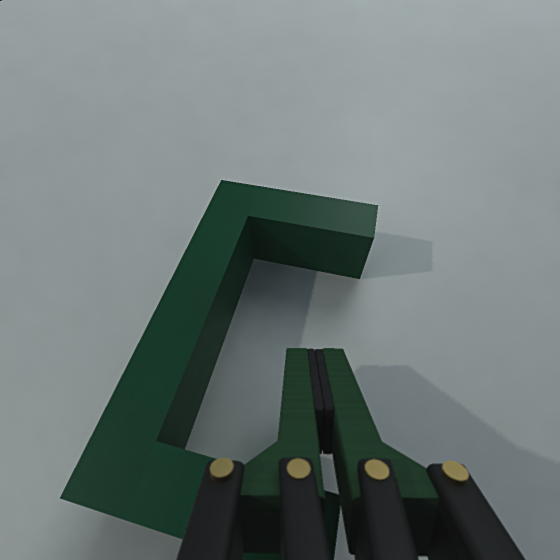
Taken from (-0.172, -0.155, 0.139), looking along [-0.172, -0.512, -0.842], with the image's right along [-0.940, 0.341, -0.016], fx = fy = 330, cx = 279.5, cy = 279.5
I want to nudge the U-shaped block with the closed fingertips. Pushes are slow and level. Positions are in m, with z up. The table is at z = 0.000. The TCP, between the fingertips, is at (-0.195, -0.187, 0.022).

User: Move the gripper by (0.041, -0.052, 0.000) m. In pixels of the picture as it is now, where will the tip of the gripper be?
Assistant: (175, 286)

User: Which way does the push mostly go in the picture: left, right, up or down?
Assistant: left

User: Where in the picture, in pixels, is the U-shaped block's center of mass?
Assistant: (235, 328)

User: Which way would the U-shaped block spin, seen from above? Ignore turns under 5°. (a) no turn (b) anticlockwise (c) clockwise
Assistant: a
